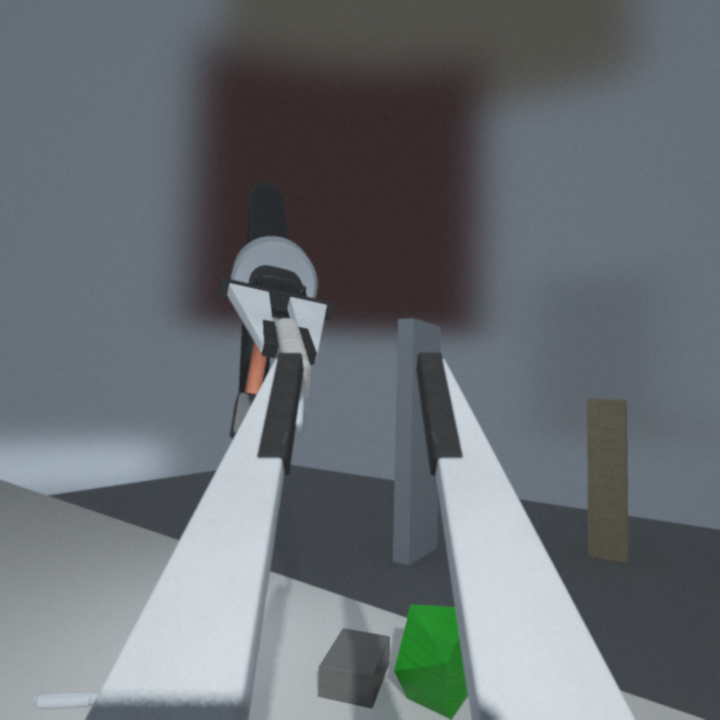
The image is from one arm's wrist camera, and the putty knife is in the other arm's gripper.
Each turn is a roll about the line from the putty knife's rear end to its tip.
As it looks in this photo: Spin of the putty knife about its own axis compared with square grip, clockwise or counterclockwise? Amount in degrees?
11 degrees counterclockwise
